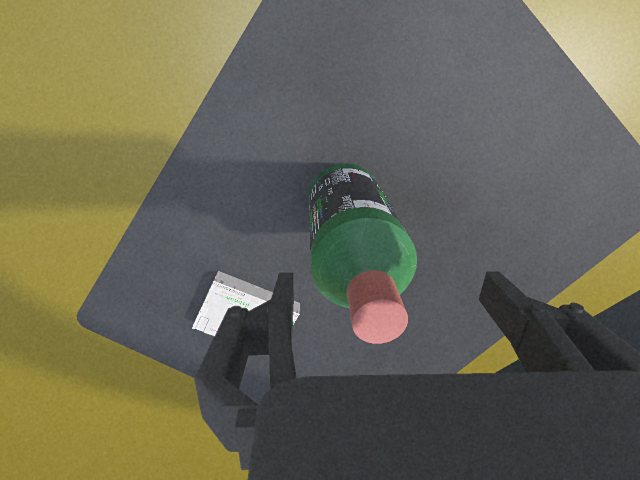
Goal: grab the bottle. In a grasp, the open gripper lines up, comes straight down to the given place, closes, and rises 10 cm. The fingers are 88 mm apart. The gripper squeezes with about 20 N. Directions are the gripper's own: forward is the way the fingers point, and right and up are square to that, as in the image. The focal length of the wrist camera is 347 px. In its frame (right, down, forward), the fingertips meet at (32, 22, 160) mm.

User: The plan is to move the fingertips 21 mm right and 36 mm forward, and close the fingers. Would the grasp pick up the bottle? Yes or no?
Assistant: No

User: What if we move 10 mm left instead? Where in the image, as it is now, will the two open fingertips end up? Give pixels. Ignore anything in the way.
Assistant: (271, 287) and (461, 286)

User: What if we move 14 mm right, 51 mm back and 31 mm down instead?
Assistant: (330, 438) and (561, 432)
